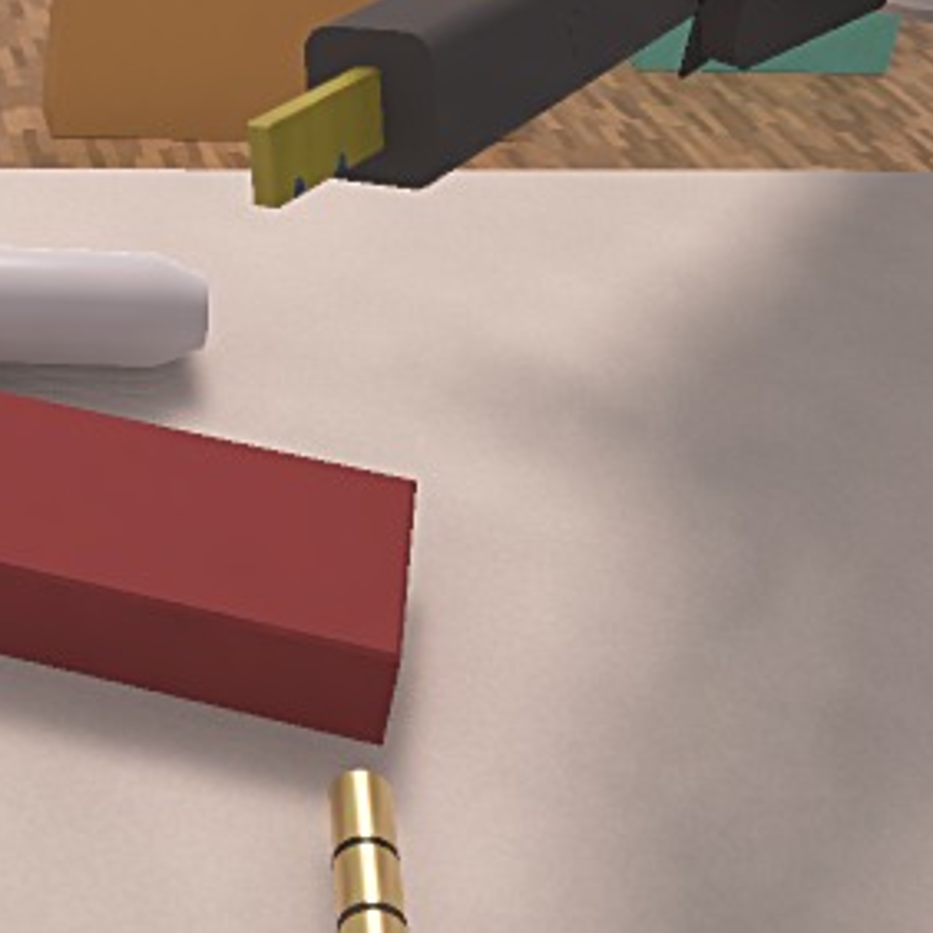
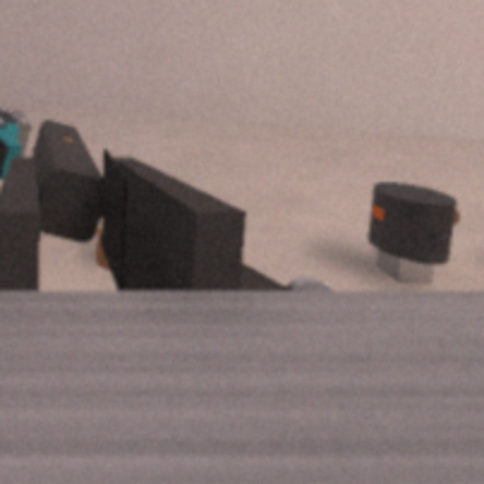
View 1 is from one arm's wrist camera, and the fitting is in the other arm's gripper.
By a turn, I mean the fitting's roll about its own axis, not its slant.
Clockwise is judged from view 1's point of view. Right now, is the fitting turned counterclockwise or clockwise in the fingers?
Counterclockwise
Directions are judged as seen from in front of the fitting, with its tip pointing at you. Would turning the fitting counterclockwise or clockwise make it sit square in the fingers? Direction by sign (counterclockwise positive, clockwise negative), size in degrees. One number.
-15.4
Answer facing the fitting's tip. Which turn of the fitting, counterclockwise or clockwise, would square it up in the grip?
Clockwise
